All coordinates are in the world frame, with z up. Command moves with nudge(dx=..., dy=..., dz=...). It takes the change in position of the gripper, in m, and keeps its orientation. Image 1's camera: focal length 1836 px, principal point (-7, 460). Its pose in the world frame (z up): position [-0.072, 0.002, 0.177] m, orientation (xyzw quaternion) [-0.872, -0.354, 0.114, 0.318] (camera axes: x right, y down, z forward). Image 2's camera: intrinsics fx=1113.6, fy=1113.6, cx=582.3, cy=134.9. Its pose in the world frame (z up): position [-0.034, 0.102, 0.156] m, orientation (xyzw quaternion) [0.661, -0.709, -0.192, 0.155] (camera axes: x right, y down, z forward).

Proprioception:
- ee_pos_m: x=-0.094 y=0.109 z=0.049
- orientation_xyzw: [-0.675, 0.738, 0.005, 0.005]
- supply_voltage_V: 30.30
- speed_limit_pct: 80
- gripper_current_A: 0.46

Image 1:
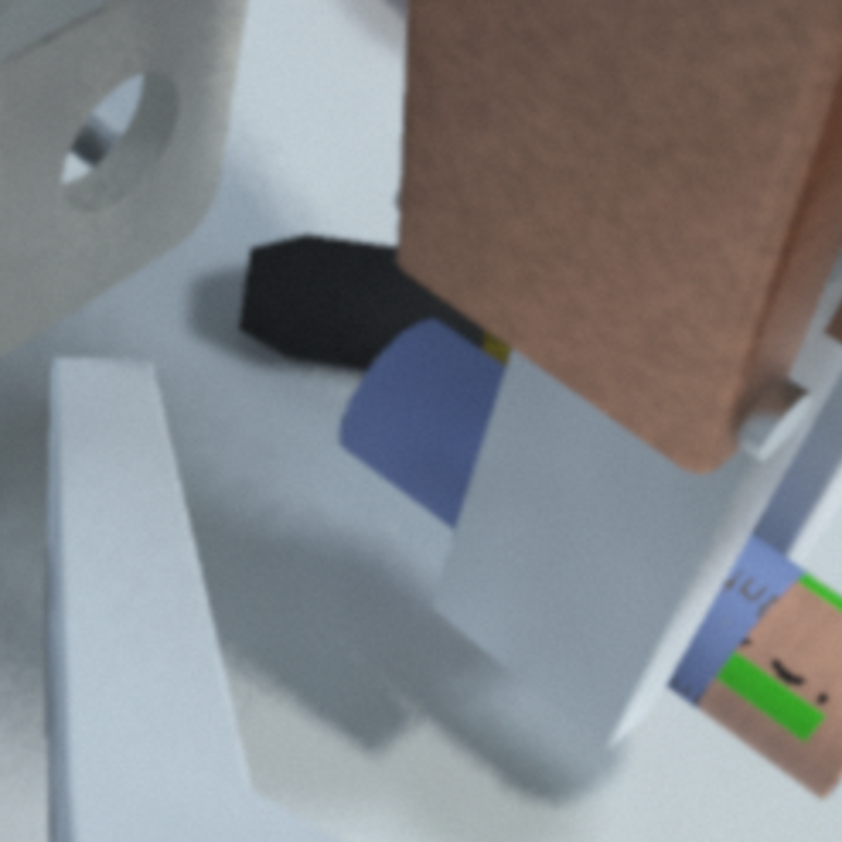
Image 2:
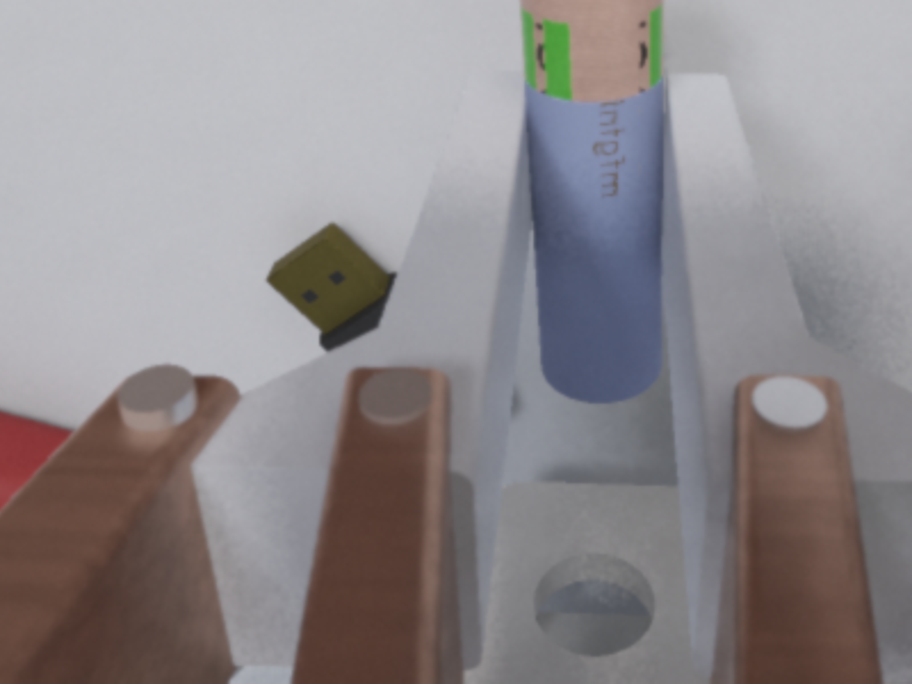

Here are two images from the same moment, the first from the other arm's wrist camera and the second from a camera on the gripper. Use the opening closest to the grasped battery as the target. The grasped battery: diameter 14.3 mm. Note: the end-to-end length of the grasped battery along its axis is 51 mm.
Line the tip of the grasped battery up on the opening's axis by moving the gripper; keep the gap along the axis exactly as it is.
nudge(dx=0.000, dy=0.000, dz=0.005)
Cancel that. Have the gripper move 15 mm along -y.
nudge(dx=0.000, dy=-0.015, dz=0.000)
